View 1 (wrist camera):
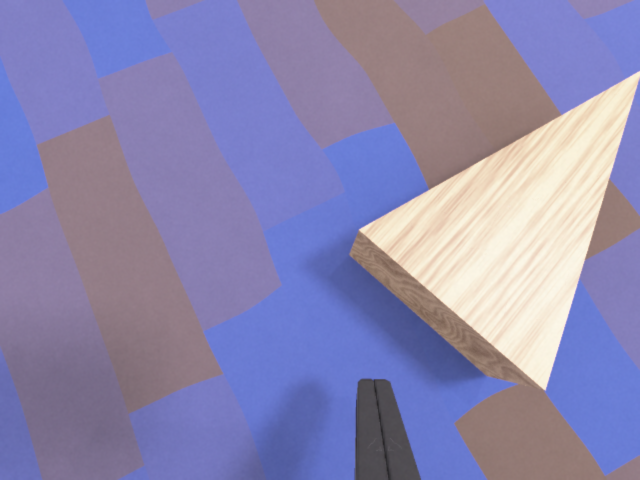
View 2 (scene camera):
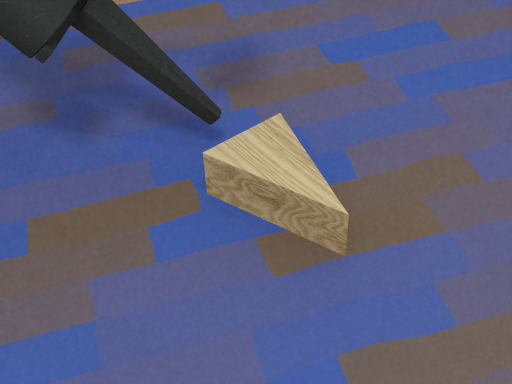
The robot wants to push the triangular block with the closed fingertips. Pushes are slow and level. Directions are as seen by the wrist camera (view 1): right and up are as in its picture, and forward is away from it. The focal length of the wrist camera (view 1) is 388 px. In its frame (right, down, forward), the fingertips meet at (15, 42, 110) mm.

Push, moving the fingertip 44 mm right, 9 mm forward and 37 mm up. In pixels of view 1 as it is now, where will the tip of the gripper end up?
(509, 255)

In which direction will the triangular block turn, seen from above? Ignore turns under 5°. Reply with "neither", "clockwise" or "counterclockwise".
counterclockwise

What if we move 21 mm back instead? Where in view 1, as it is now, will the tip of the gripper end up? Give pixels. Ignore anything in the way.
(384, 424)

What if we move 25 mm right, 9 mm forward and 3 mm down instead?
(450, 387)
